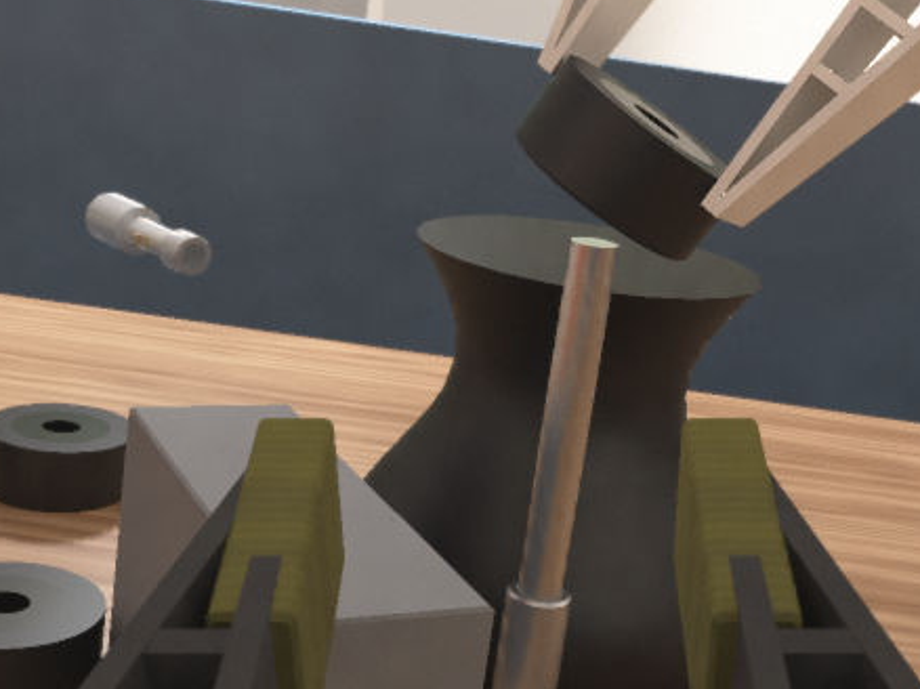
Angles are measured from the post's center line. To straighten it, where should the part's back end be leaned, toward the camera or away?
It should be leaned away from the camera.
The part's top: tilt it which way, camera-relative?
Away from the camera.
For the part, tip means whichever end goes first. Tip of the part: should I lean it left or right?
Right.
